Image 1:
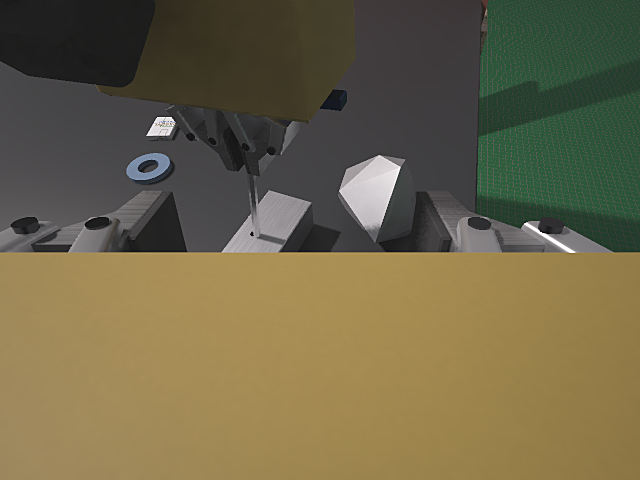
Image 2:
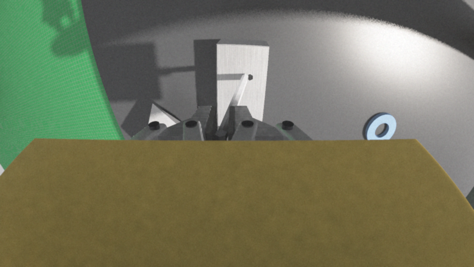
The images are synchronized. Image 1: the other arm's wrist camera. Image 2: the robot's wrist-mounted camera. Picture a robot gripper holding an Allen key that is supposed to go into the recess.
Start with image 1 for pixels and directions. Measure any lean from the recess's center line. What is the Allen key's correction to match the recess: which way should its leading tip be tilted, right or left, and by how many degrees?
Right, 6.0 degrees
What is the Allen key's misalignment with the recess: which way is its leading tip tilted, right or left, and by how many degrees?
Left, 6.0 degrees
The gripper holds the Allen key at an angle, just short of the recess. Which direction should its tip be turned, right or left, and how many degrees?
Right, 6.0 degrees
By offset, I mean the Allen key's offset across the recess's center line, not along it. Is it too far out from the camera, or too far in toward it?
Too far in toward the camera, 2.6 mm.
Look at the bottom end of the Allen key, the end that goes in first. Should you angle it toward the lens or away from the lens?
toward
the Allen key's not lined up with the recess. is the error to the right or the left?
to the right
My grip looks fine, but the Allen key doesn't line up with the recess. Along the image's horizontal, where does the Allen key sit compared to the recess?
To the right of it.
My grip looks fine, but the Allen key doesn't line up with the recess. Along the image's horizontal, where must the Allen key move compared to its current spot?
To the left of it.
